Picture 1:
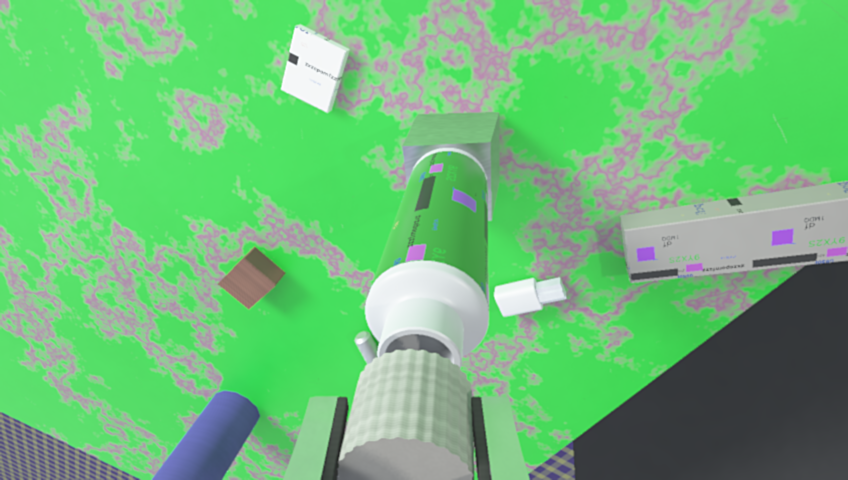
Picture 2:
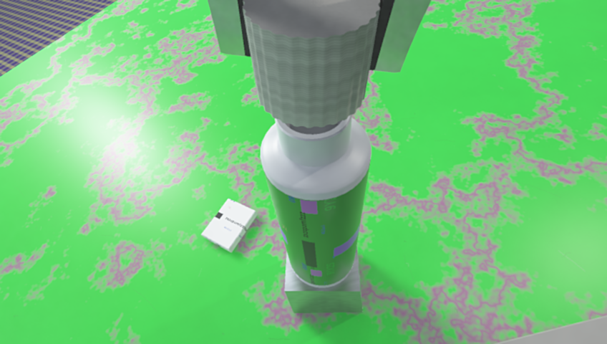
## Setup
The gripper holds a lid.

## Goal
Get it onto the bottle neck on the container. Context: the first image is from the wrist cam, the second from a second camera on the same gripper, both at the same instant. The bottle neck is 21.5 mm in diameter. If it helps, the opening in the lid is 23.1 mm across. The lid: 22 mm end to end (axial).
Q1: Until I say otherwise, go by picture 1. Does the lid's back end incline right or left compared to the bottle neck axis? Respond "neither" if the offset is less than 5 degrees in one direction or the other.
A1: neither

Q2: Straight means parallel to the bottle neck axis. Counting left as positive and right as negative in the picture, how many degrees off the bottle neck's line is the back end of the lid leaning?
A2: -3°

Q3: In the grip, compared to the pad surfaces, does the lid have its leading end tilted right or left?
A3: Right

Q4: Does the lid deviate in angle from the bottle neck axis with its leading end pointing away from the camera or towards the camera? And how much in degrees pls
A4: Away, 1 degree

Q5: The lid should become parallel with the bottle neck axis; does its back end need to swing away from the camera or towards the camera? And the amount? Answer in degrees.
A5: Away, 1 degree

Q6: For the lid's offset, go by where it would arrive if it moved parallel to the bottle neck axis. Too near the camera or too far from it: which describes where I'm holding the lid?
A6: Too far from it.

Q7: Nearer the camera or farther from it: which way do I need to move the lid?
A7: Nearer the camera.

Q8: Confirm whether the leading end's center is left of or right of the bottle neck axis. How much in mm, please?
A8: 0 mm
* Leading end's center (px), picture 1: (414, 391)
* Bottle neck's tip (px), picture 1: (419, 360)
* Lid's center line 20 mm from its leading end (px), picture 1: (405, 472)
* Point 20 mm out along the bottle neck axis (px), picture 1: (407, 430)
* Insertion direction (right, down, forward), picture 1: [0.11, -0.51, 0.85]
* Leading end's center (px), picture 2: (311, 89)
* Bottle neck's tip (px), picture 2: (313, 110)
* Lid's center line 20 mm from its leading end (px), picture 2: (311, 10)
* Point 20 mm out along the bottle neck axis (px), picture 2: (309, 45)
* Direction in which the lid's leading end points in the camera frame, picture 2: [0.02, 0.60, 0.80]
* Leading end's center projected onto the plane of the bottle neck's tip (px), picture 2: (312, 113)
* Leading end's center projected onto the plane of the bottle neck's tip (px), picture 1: (419, 363)

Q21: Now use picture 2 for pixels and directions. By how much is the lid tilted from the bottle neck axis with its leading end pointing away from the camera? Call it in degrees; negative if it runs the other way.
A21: -1

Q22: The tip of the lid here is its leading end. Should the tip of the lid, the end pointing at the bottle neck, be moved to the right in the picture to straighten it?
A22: Yes
